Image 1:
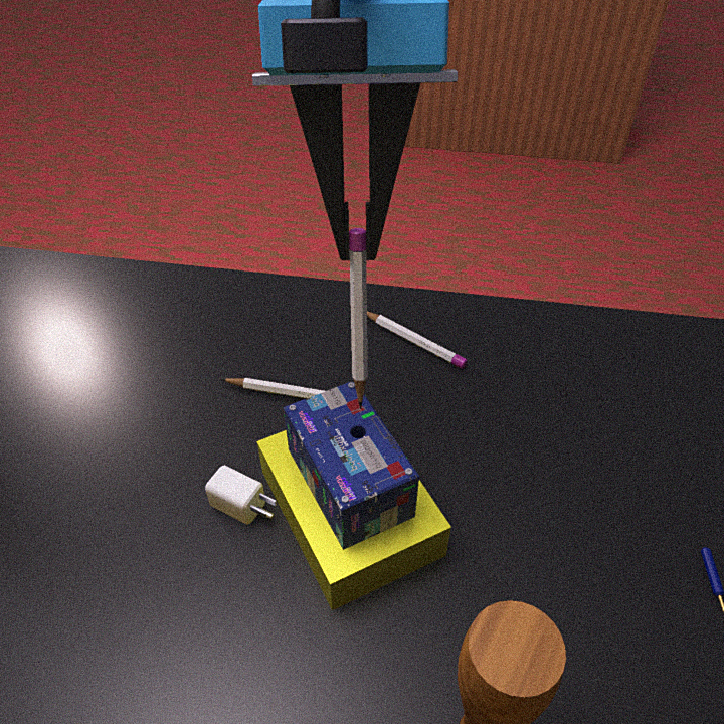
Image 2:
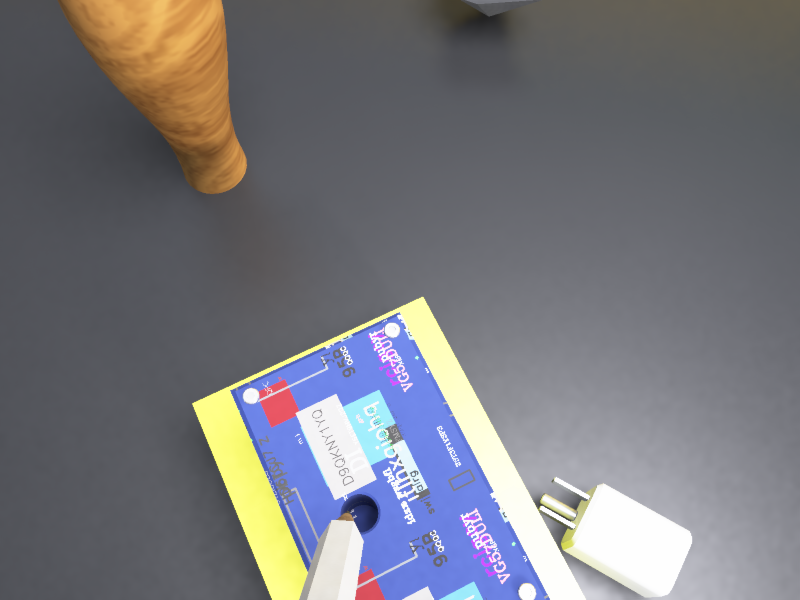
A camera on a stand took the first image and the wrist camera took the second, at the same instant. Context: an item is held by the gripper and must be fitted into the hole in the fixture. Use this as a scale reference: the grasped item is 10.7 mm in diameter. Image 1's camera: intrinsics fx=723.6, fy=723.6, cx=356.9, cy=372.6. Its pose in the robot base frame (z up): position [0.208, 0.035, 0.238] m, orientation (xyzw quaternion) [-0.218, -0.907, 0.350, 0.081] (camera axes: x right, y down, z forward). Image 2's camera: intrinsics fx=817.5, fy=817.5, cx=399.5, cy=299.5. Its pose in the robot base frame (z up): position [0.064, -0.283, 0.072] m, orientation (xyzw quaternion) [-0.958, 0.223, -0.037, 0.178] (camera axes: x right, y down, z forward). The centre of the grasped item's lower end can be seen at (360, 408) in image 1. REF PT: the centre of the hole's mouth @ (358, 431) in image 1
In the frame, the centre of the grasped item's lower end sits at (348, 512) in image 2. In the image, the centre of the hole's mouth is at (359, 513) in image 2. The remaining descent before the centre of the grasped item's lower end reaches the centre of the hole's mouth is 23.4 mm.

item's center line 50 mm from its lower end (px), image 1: (359, 344)
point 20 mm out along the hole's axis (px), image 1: (358, 414)
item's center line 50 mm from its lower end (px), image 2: (333, 574)
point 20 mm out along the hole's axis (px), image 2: (355, 504)
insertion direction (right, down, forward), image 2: [0.01, 0.36, 0.93]
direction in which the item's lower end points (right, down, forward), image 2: [0.00, 0.00, 1.00]
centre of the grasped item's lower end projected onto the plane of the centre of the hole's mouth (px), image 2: (353, 521)
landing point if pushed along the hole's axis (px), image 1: (360, 429)
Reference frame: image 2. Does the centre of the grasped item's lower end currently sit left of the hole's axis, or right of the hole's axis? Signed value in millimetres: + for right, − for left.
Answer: -2
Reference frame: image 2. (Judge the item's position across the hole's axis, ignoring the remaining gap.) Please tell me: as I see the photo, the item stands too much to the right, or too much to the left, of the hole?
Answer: Too much to the left
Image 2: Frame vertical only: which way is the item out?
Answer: Toward the bottom
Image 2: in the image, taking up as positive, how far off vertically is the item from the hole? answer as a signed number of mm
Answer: -3 mm
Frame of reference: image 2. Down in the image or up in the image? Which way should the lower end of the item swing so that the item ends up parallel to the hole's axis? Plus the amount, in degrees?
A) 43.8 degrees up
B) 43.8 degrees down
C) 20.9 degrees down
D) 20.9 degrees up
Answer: C
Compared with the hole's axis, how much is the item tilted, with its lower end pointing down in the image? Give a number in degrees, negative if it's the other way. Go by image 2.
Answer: -20.9
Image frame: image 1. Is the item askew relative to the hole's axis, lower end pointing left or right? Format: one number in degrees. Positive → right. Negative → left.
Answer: 0.6
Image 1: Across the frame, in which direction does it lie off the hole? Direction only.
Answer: right
